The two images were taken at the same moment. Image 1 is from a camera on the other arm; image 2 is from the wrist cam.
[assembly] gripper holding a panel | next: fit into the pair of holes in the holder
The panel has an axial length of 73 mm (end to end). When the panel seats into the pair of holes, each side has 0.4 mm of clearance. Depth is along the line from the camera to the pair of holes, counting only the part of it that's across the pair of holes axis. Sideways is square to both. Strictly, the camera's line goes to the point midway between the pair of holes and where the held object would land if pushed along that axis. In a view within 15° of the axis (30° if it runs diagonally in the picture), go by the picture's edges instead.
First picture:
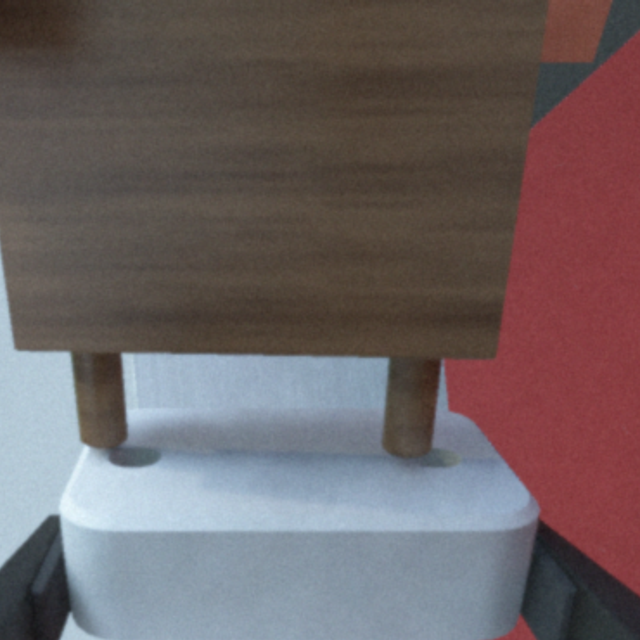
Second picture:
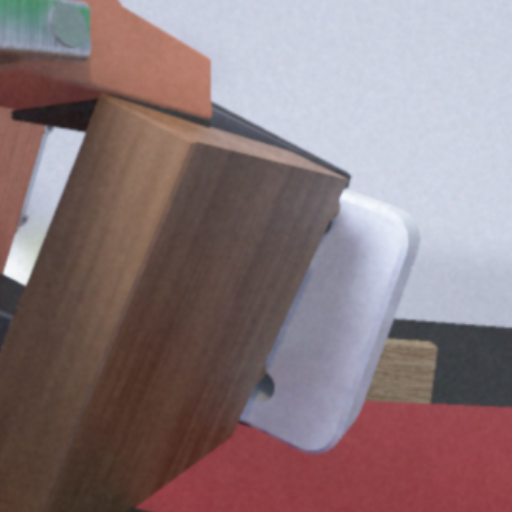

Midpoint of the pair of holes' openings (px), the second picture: (287, 305)
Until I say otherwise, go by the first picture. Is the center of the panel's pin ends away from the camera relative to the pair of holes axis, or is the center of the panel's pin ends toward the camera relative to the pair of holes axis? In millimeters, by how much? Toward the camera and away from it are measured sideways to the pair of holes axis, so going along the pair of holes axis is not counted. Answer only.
Toward, 0.4 mm
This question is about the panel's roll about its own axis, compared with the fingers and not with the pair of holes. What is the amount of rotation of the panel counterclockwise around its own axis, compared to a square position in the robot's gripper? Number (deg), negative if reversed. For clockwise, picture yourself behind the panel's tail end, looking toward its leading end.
-26.7
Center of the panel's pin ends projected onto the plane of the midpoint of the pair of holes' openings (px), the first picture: (252, 458)
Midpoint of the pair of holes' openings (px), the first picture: (284, 457)
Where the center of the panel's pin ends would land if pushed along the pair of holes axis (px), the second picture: (293, 287)
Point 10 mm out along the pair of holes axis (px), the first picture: (286, 392)
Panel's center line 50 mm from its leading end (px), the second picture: (166, 322)
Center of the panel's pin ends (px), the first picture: (252, 445)
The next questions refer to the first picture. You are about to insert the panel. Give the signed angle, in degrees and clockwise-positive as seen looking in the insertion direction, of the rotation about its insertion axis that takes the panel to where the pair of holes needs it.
-5.6°
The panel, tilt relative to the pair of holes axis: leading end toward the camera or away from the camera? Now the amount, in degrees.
Away, 0.9°
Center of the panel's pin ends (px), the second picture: (290, 288)
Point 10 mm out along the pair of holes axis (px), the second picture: (271, 311)
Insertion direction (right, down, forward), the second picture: [0.28, 0.00, 0.96]
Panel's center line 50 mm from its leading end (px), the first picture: (252, 53)
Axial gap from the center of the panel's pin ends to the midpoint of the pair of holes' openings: 2.0 mm
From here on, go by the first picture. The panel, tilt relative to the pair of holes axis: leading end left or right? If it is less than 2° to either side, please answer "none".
none
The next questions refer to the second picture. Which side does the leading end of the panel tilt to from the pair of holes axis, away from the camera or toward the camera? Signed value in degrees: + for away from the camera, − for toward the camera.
-0.3
